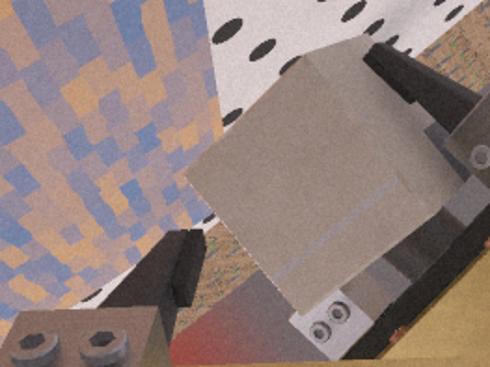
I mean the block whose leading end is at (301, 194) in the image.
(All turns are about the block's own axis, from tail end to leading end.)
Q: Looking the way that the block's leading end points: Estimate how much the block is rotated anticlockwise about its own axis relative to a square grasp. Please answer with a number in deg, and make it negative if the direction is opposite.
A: 8.7
